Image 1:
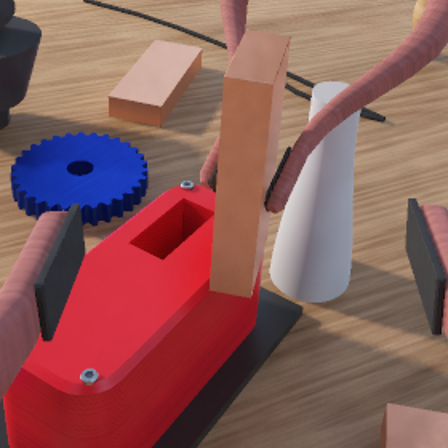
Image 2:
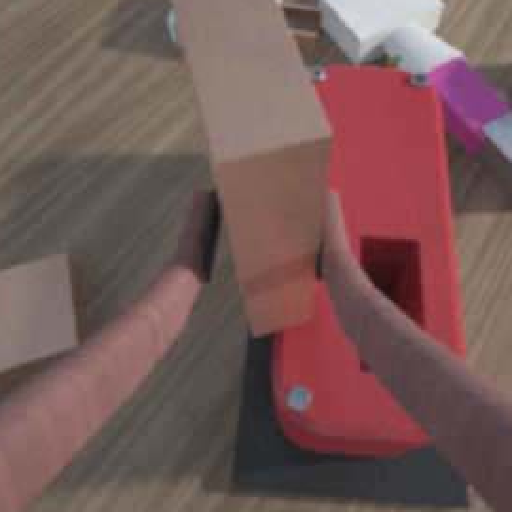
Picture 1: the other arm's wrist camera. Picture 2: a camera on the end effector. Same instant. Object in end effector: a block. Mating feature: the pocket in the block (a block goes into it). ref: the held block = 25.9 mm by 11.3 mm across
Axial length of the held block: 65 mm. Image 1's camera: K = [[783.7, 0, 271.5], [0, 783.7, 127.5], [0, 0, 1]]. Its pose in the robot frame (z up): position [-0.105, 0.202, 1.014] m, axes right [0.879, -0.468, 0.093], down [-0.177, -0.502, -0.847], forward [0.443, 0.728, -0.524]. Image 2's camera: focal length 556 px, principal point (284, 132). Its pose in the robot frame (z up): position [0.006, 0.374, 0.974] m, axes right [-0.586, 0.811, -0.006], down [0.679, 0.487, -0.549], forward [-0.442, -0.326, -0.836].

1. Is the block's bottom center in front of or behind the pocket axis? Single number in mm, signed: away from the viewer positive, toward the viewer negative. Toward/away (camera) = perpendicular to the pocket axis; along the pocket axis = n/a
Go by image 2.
0.7
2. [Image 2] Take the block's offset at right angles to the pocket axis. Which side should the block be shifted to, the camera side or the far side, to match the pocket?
The camera side, 0.7 mm.
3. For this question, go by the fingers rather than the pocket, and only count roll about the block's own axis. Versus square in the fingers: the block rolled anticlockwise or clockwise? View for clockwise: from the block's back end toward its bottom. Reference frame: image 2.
Anticlockwise
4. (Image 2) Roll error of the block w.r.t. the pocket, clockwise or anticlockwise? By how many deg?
Anticlockwise, 21 deg
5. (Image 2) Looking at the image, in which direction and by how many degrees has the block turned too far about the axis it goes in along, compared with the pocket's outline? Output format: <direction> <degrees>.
counterclockwise 21
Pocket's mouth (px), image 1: (173, 227)
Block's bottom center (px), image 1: (239, 262)
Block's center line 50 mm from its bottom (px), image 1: (254, 109)
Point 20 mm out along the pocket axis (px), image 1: (175, 172)
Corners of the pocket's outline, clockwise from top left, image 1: (128, 243), (183, 197), (216, 212), (162, 260)
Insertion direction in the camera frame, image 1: [-0.09, 0.85, 0.52]
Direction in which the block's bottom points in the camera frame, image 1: [-0.09, 0.85, 0.52]
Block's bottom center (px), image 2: (263, 265)
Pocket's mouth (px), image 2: (391, 301)
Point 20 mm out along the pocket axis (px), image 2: (410, 266)
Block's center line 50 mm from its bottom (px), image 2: (249, 127)
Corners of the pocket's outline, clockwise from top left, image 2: (360, 235), (419, 239), (428, 376), (360, 371)
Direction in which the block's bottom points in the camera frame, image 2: [0.01, 0.55, 0.84]
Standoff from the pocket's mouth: 3.0 mm
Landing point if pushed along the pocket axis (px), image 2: (264, 270)
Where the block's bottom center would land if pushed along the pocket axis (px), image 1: (238, 270)
